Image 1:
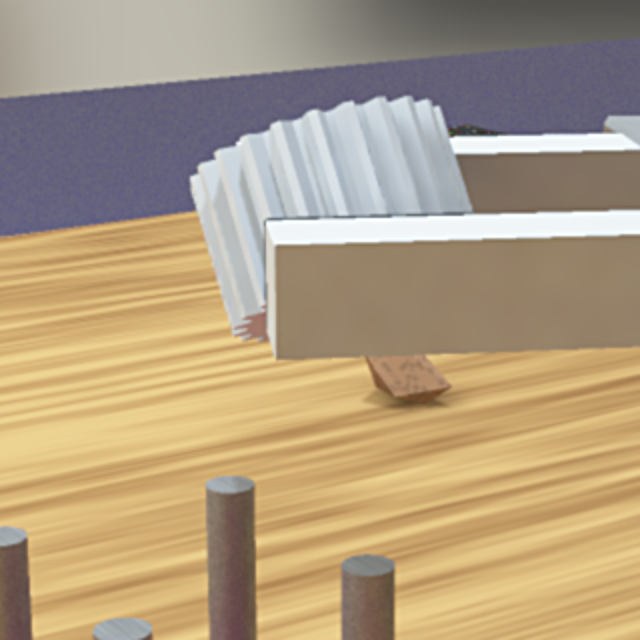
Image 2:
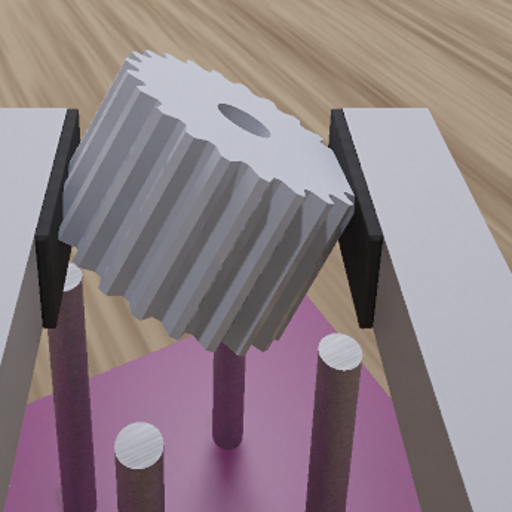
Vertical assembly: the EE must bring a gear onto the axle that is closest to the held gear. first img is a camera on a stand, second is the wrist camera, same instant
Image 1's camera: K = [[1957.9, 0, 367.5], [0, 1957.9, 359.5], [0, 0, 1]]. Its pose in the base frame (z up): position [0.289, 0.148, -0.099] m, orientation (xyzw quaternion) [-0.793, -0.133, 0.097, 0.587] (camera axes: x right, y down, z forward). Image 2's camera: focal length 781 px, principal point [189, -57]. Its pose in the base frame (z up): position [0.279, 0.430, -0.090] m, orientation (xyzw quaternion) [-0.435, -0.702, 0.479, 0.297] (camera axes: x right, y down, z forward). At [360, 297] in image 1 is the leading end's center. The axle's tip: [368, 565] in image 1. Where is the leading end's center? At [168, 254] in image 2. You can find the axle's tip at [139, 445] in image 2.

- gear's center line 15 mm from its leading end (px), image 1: [329, 194]
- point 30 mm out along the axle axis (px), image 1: [368, 357]
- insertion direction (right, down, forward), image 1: [0.00, 0.96, 0.29]
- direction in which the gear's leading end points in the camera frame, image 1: [0.28, 0.94, -0.17]
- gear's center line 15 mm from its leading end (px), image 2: [220, 161]
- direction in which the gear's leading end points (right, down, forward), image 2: [-0.47, 0.87, 0.10]
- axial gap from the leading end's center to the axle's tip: 37.0 mm
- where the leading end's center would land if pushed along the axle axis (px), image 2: [170, 442]
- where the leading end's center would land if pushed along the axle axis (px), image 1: [360, 551]
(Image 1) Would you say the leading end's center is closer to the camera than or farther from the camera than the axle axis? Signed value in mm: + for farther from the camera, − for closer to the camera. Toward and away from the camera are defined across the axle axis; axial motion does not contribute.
+4.8
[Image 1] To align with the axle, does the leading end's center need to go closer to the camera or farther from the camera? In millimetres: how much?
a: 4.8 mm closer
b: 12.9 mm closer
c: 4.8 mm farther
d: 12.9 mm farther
a
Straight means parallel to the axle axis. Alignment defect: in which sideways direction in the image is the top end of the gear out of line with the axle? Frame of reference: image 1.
Left
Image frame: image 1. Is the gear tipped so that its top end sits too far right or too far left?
left
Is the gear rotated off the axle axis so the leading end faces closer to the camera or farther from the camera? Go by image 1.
closer
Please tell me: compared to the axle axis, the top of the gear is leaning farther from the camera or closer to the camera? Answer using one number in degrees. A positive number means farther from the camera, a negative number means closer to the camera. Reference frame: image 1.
+27
